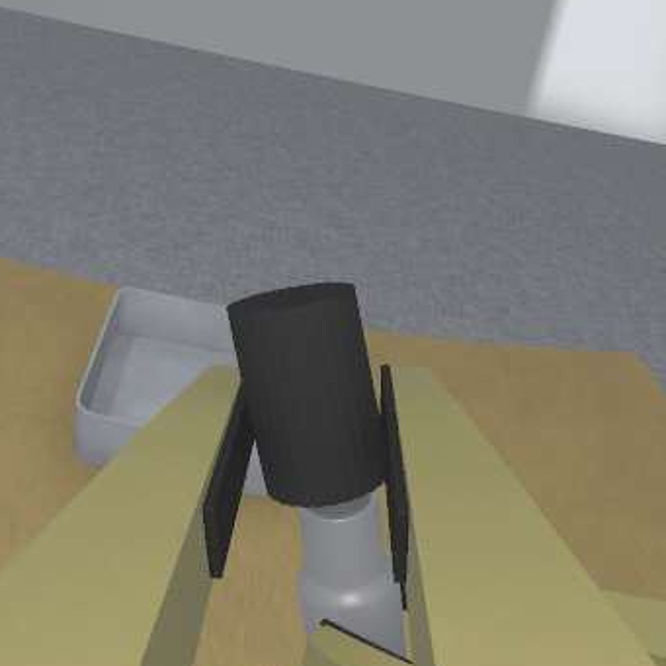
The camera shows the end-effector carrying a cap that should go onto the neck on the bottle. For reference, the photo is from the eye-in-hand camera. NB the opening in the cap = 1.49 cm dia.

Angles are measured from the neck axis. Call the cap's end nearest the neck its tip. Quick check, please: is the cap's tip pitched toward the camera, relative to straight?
Yes

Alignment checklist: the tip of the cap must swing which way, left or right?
left

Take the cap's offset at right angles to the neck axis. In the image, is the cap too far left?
Yes

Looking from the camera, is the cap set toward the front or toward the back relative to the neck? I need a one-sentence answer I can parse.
It is set toward the front.

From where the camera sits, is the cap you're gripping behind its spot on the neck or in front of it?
In front

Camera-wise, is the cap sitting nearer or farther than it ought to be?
nearer
